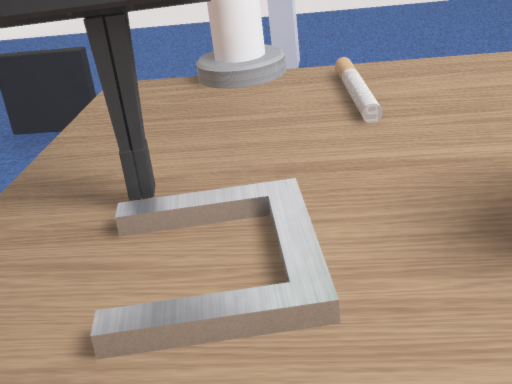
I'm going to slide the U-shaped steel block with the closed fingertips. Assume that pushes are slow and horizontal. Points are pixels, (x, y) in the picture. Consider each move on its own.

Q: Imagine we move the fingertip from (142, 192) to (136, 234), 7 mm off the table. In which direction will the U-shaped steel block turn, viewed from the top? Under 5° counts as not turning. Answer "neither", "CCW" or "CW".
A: CCW

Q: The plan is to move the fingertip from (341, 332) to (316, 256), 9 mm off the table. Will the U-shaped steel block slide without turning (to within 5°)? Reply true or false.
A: false

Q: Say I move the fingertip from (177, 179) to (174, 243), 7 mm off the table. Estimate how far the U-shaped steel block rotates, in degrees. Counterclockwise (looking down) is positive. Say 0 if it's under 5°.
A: 17
